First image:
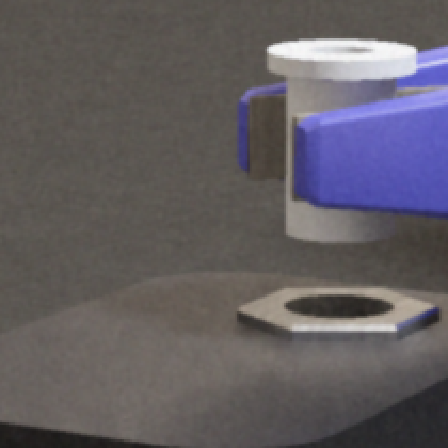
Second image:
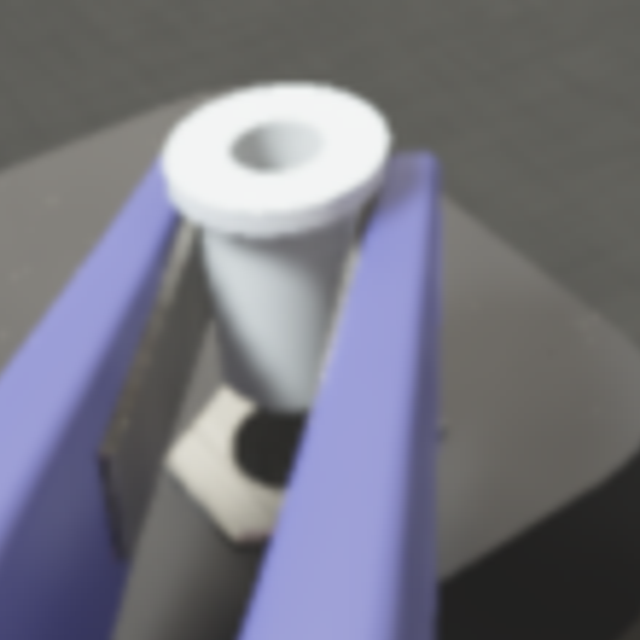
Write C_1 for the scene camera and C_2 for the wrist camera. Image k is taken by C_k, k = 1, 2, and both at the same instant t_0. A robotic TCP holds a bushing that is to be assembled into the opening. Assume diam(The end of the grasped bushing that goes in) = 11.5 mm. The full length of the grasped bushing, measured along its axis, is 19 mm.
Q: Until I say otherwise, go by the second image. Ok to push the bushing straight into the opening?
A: Yes. It's lined up and straight, so guide it straight in.
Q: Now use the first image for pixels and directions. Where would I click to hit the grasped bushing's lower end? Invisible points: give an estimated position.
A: (340, 232)
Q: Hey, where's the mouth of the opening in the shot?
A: (338, 306)
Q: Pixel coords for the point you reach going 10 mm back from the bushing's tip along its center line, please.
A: (341, 138)
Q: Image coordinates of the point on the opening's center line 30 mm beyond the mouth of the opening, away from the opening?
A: (342, 26)
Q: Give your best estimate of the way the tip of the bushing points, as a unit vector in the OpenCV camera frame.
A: [-0.01, 0.99, 0.17]
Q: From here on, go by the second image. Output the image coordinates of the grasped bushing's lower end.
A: (296, 358)
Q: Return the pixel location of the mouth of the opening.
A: (305, 437)
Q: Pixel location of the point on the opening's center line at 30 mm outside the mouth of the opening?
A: (270, 115)
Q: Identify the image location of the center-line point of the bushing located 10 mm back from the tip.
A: (286, 252)
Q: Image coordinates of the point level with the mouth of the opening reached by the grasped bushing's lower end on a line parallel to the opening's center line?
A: (305, 438)
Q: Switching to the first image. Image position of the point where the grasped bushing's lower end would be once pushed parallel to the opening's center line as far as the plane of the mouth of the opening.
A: (339, 306)
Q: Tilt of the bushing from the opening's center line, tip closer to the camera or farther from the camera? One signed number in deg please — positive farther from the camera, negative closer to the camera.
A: -1
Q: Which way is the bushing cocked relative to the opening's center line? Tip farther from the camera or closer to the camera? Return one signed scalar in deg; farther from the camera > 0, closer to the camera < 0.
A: -1
